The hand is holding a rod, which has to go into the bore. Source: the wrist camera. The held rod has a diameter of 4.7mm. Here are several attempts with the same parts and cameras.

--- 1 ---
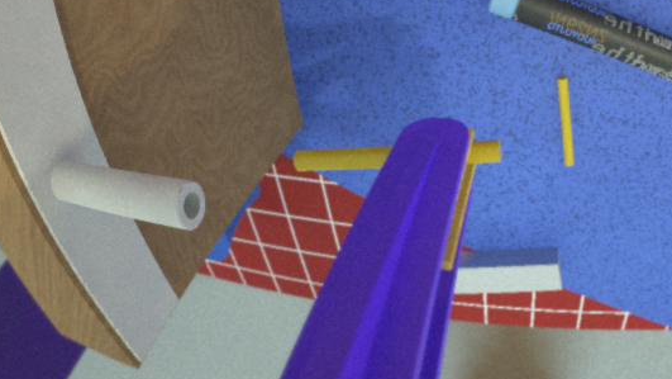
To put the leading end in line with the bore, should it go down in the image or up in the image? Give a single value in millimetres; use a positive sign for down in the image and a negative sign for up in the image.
13
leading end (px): (298,160)

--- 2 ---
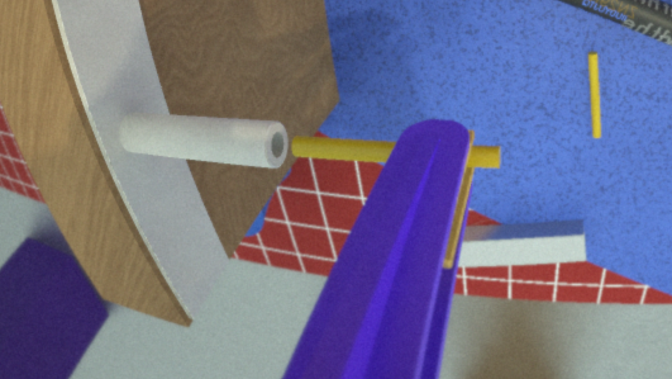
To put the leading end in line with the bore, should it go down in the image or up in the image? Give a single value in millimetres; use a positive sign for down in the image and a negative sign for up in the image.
0
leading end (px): (296,146)

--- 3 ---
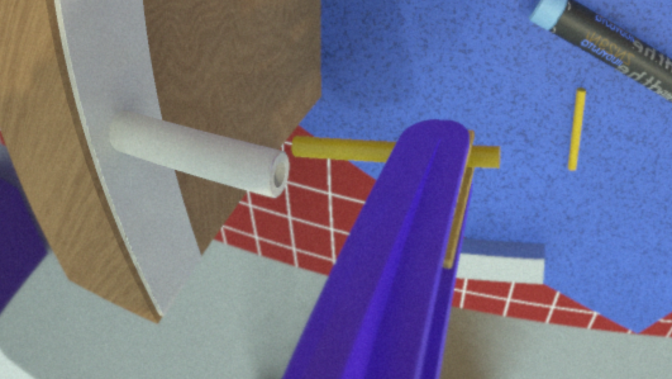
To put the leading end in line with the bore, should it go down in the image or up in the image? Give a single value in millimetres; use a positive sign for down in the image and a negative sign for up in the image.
7
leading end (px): (296,146)

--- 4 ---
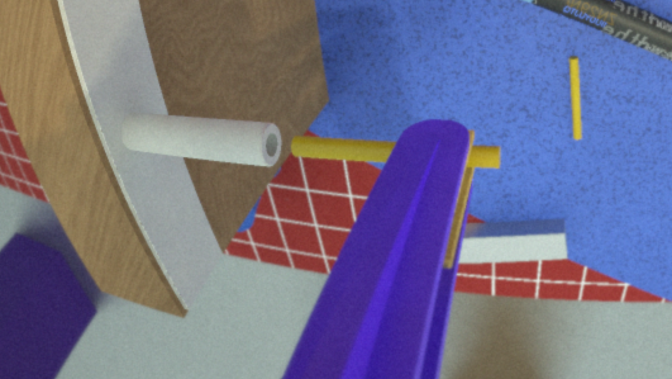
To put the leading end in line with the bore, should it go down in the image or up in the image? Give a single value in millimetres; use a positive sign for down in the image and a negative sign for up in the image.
0
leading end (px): (296,146)

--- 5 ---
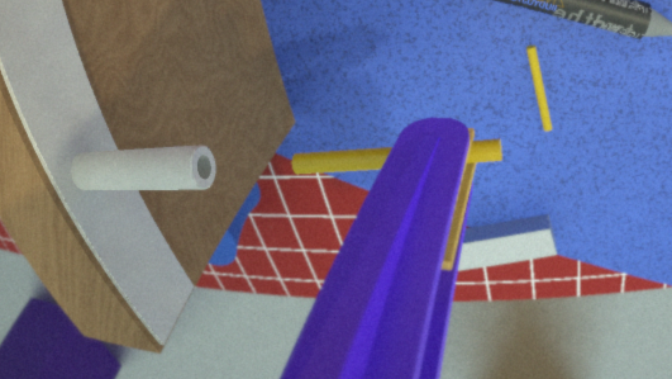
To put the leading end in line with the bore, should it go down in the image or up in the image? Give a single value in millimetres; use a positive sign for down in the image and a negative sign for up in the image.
0
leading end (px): (296,163)

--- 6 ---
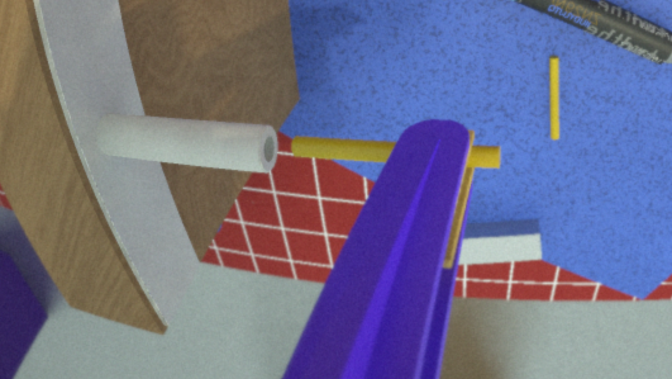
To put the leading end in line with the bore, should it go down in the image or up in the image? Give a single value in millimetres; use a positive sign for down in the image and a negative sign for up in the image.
1
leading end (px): (296,146)

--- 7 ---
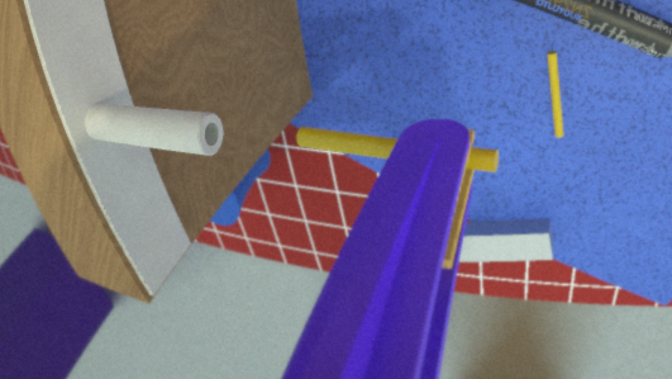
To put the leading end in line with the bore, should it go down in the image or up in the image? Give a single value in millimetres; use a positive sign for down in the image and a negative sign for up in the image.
1
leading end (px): (302,136)
